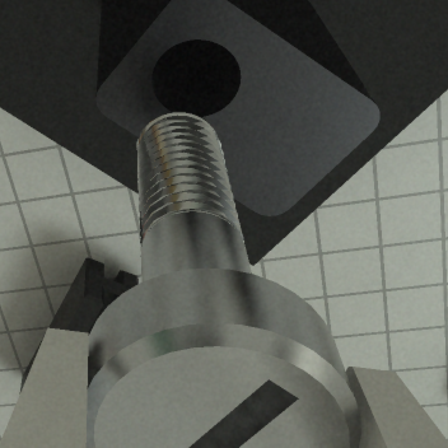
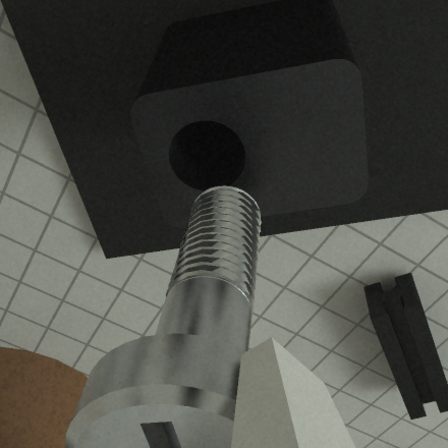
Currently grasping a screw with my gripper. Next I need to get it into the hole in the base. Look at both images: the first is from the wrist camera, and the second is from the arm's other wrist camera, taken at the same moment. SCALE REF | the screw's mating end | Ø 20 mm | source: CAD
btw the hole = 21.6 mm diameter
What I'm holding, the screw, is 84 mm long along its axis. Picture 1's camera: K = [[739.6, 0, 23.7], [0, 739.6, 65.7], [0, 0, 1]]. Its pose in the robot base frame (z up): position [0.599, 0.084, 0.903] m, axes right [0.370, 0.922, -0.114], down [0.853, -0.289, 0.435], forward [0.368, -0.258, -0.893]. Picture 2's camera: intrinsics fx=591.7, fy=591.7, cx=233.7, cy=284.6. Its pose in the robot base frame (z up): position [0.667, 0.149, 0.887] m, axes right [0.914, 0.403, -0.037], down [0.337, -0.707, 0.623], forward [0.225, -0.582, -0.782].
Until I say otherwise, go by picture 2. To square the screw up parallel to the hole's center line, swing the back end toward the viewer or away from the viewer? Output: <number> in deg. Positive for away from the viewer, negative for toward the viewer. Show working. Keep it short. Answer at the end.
If it were straight, the screw would be seen about 32° from end-on
It's seen about 30° from end-on
Its back end leans 32 - 30 = 2° toward the viewer, so its tip points away from the viewer
=> +2
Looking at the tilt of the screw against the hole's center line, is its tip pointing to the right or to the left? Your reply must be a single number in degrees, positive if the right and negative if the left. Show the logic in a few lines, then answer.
Tip at (226, 215)
50 mm back along its center line: (203, 335)
If it were straight, that would be at (214, 341)
The difference has a component of 12.2 px to the left
At about 4.78 px/mm, that's 12.2 / 4.78 = 2.6 mm
Its back end leans asin(2.6 / 50) = 3° that way, so its tip points to the right
=> +3
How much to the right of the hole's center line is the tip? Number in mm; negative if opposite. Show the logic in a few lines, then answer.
Tip at (226, 215), hole at (207, 157)
Gap along the axis ≈ 11.6 mm
Pushed straight in, it lands at (228, 194)
Its miss has a component of 25.3 px to the right
Scale that way ≈ 3.51 px/mm
Offset = 25.3 / 3.51 = 7.2 mm
=> +7.2
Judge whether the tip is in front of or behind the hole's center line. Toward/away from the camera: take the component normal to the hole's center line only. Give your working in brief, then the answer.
Picture 2: tip at (226, 215), hole at (207, 157)
Picture 1: tip at (178, 146), hole at (196, 79)
Let g be the gap along the axis, d the offset away from picture 2's camera, and s the offset to the right in picture 2
s ≈ 7.2 mm
In picture 2 it looks 14.6 mm out along the axis: 0.45 g + 0.89 d - 0.04 s = 14.6
In picture 1 it looks -7.3 mm across the axis (right is positive): -0.92 d + 0.38 s = -7.3
Solving: g = 11.5 mm, d = 10.9 mm
=> behind
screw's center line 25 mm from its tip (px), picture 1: (185, 203)
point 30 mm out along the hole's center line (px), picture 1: (209, 143)
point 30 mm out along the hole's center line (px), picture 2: (198, 214)
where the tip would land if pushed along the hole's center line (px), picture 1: (174, 122)
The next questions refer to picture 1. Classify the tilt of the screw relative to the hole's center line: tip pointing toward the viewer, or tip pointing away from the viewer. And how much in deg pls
3° away
